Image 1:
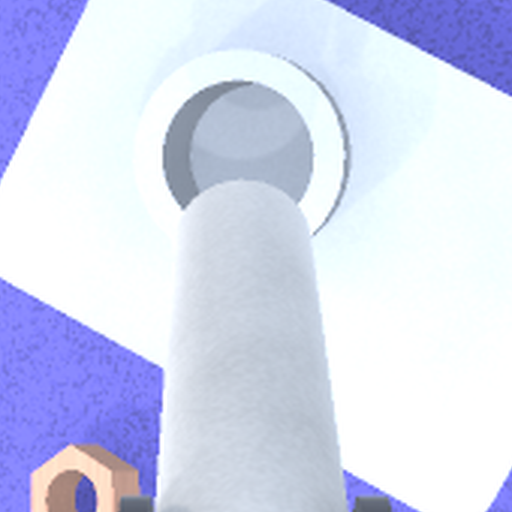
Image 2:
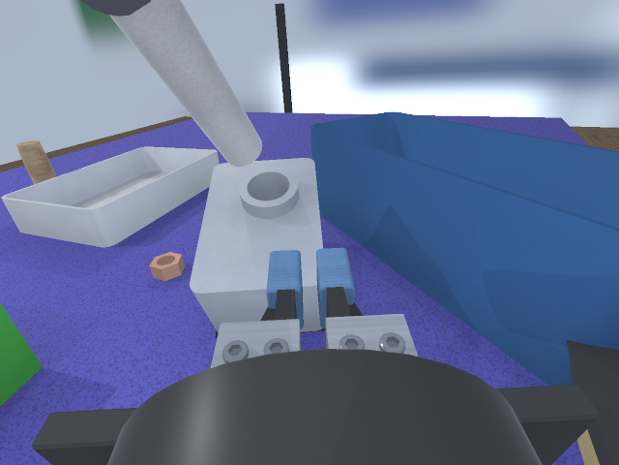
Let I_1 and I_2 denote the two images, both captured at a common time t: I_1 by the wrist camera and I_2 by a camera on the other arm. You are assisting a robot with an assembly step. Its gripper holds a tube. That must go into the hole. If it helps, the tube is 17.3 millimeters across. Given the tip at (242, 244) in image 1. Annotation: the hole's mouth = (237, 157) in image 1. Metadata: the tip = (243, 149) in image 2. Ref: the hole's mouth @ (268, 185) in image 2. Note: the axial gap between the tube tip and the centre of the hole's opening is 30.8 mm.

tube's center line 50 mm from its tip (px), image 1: (249, 438)
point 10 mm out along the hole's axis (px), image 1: (224, 159)
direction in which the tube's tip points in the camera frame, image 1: [0.00, -0.41, 0.91]
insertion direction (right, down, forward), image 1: [0.19, -0.11, 0.98]
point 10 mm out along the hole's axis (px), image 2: (265, 170)
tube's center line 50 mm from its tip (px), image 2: (174, 49)
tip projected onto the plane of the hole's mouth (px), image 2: (255, 200)
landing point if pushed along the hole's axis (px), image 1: (279, 229)
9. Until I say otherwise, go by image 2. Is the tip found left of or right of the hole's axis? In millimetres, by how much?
left, 8.0 mm
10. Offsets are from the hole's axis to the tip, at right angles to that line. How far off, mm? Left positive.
8.0 mm
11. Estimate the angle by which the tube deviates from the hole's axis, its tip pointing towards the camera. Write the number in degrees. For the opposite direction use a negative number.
-16
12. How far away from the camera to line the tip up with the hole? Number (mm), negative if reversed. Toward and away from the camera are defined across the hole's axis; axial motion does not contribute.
9.0
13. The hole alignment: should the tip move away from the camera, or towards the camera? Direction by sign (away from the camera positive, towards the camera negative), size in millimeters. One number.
9.0
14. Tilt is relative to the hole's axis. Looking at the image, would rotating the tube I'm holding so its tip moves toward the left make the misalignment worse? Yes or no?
No
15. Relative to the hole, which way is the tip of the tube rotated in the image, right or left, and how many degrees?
Right, 14 degrees
